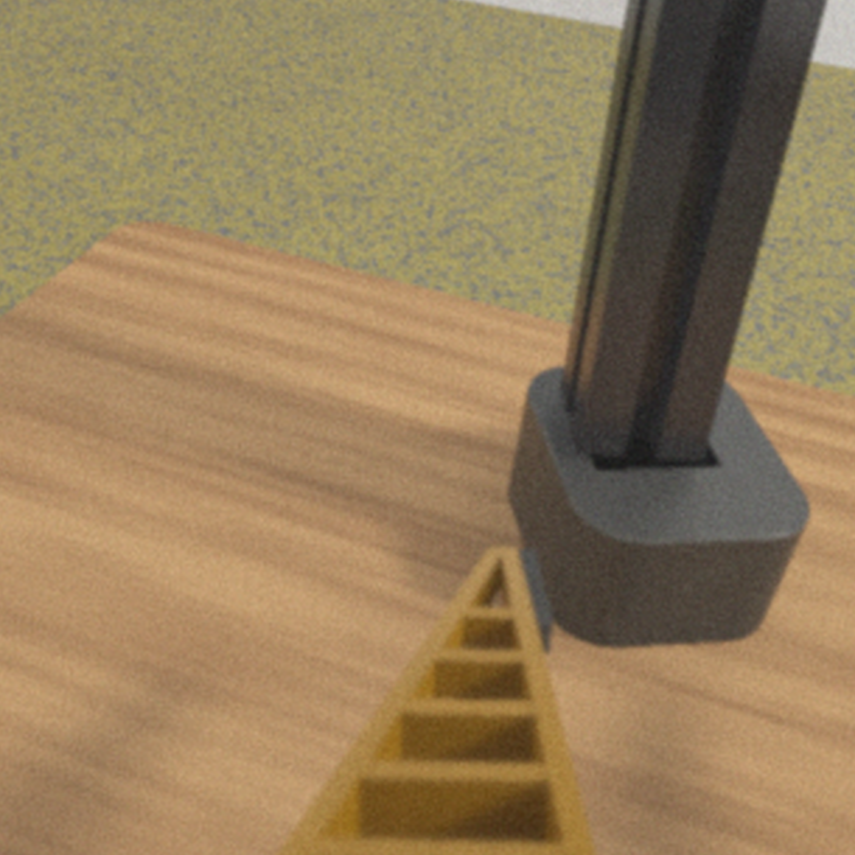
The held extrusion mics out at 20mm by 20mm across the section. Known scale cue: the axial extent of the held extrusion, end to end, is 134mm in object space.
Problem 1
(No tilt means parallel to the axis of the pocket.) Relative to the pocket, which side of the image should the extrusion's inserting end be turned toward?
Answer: Left

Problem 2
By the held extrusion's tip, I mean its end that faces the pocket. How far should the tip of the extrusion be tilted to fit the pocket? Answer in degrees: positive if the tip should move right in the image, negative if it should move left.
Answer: -3°

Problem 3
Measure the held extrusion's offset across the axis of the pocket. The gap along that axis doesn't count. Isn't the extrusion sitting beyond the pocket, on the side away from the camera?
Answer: No

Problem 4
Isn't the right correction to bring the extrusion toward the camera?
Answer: No

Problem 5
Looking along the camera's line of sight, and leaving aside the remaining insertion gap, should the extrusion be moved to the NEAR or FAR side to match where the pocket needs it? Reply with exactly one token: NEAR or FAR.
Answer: FAR

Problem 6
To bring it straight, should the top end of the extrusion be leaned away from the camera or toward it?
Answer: Lean it 5 degrees toward the camera.

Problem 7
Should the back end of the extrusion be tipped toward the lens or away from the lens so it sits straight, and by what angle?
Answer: Toward the lens, 5°

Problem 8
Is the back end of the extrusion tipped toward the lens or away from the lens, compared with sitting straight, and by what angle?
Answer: Away from the lens, 5°

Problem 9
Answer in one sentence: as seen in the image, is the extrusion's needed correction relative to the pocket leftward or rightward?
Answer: Its needed correction is rightward.

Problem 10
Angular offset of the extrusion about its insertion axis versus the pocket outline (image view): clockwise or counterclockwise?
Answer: clockwise

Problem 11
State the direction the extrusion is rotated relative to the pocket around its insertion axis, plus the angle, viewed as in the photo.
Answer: clockwise, 9°

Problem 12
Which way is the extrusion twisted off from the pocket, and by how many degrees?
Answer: Clockwise, 9°
